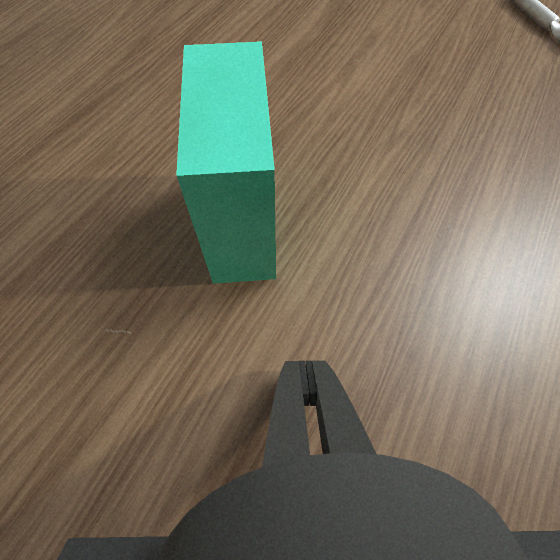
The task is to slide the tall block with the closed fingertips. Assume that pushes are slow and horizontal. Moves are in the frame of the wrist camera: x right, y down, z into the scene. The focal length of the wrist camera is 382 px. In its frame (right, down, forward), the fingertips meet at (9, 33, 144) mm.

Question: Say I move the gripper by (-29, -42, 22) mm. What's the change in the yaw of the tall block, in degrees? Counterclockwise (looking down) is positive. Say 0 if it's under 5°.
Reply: -7

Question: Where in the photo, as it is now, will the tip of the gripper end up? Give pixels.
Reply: (235, 258)

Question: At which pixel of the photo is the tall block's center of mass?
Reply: (235, 174)

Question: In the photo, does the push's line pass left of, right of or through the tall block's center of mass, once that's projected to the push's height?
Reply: Left of it

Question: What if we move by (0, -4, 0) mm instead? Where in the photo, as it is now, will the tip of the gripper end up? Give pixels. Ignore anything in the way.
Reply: (304, 354)

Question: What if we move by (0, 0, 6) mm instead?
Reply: (303, 363)
